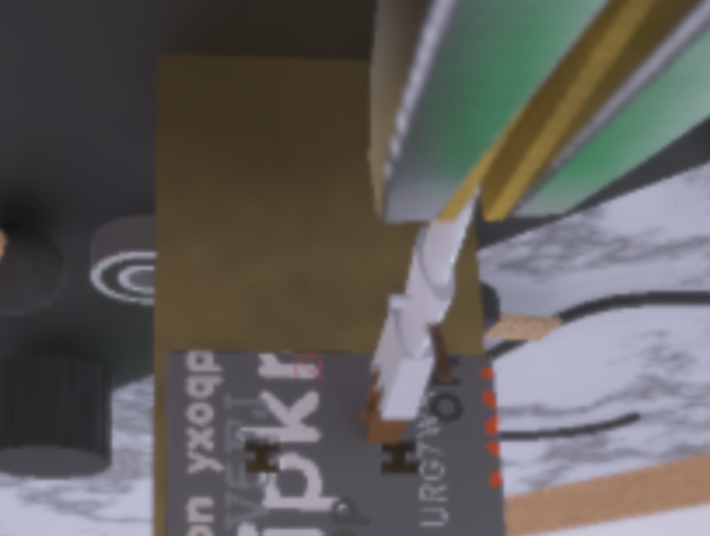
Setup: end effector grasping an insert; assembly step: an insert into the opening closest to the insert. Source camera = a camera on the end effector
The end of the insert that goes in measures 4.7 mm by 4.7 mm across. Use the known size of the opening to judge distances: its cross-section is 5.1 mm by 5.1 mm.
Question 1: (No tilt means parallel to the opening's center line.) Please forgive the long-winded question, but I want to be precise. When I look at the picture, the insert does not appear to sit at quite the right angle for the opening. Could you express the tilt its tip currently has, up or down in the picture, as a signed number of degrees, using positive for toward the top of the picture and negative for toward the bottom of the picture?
-17°
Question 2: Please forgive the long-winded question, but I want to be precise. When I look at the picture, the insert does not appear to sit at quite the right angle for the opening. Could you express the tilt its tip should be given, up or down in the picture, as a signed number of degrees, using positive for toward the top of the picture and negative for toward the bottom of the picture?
+17°
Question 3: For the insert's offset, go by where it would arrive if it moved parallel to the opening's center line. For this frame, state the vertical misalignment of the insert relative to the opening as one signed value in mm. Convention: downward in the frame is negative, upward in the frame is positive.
+3.2 mm
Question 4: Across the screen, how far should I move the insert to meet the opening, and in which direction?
3.0 mm to the right
